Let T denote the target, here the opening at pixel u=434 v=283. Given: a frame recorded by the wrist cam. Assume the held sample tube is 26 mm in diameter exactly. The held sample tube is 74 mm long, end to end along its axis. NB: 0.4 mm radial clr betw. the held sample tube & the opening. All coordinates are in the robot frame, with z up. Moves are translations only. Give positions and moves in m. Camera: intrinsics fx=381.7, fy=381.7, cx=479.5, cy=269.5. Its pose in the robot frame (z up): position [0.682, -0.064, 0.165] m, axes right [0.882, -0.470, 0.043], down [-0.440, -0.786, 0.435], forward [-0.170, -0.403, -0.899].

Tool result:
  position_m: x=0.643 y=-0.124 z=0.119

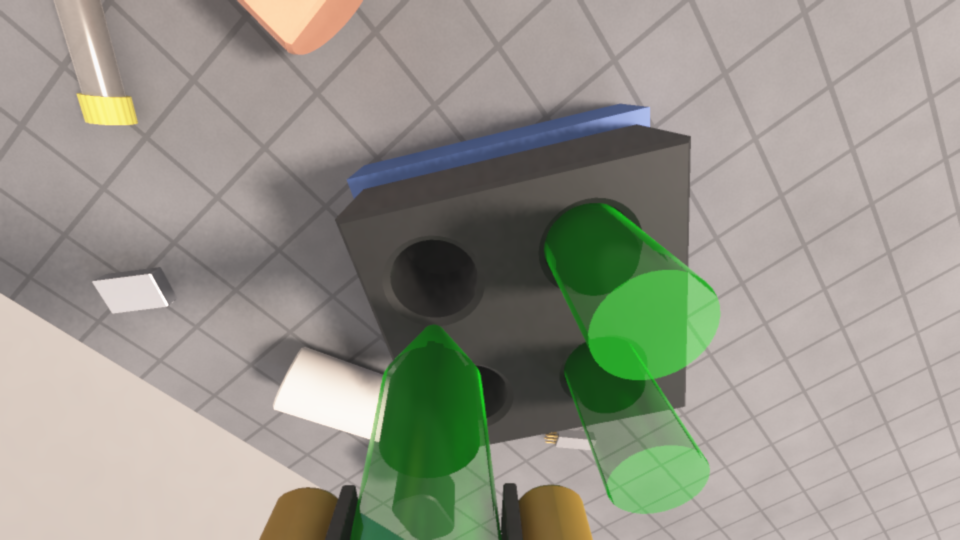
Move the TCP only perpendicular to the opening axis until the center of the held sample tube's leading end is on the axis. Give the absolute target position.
x=0.652 y=-0.109 z=0.119
